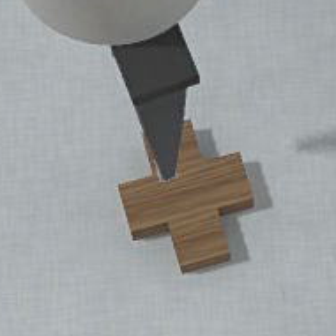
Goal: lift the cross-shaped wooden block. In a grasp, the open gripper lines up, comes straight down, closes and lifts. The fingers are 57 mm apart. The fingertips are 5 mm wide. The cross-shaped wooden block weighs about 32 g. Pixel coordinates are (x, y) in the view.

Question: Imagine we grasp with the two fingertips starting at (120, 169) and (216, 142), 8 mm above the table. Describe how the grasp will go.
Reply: It's held firmly, and lifts cleanly.
